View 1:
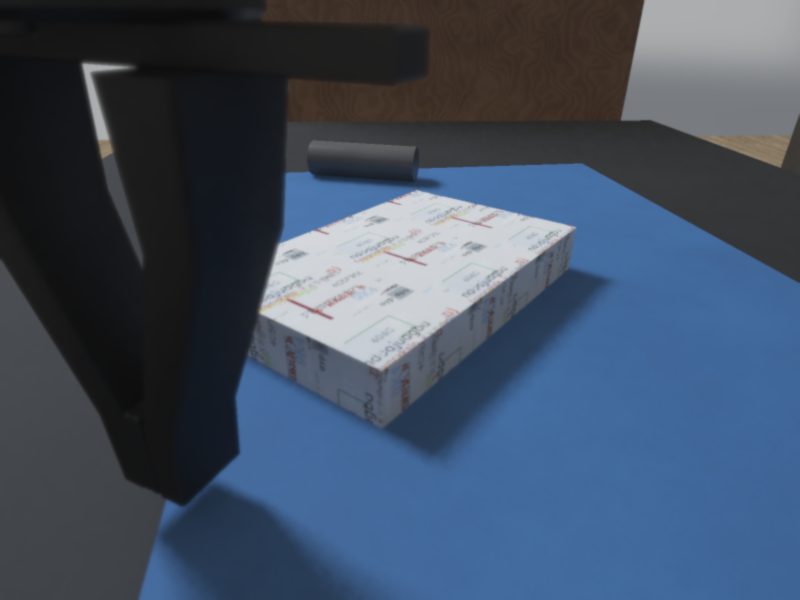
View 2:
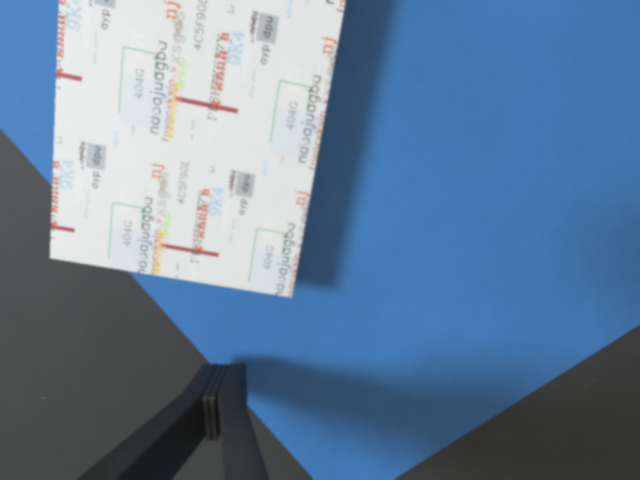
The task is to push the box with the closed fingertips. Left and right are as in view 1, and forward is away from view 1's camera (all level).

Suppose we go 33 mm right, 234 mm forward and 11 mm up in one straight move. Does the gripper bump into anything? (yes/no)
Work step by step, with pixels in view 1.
Path of the gripper's tip: [184, 464] to [369, 167]
Height above the table: 11 mm to 22 mm
After 43 mm, a finger hits the box at [293, 327].
Answer: yes
